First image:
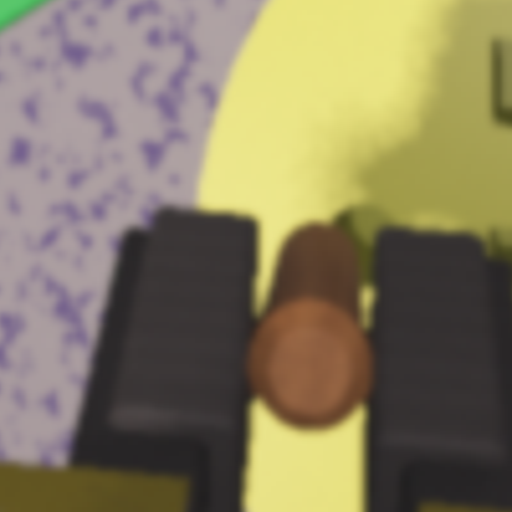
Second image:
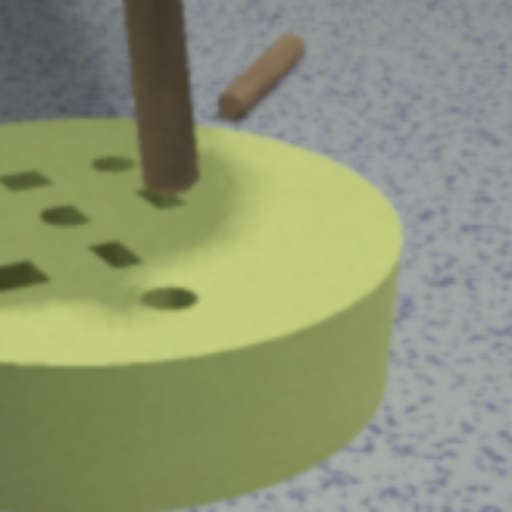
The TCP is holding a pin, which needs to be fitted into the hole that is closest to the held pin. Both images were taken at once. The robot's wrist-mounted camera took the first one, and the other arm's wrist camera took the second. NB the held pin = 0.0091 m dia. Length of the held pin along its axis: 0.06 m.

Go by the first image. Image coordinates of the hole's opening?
(363, 245)
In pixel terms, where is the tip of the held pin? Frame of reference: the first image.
(316, 262)
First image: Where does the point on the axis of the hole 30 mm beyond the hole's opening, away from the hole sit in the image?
(328, 294)
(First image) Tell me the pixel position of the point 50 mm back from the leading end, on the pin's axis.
(311, 344)
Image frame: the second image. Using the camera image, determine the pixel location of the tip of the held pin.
(172, 190)
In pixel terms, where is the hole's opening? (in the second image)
(170, 298)
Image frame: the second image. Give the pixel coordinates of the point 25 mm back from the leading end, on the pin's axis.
(155, 27)
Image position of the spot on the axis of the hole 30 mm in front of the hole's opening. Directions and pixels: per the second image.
(172, 123)
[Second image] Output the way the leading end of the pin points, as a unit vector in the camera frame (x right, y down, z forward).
[0.12, 0.87, 0.48]
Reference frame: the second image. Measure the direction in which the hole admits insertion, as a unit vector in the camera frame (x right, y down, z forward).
[0.01, 0.82, 0.57]
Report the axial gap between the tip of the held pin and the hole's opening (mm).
20 mm
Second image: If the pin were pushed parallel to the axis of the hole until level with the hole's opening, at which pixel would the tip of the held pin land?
(171, 306)
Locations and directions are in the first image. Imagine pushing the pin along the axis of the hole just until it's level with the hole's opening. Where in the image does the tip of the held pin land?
(341, 232)
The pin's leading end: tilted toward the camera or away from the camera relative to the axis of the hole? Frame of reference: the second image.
Toward
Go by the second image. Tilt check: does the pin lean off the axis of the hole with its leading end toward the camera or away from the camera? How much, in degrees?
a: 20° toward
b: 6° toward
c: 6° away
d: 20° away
b
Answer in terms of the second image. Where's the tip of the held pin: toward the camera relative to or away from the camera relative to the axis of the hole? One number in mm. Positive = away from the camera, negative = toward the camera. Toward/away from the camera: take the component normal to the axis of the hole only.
-3
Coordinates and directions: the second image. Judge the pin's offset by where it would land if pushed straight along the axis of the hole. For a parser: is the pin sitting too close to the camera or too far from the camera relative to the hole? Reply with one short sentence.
It is too close to the camera.
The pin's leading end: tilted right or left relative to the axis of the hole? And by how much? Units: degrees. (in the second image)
Right, 7°
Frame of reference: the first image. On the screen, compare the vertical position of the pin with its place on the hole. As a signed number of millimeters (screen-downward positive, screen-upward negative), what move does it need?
+1 mm
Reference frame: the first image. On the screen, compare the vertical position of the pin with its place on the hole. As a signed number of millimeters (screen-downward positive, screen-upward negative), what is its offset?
-1 mm
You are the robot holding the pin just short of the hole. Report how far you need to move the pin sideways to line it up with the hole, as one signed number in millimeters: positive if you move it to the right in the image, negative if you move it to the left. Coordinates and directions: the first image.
+3 mm
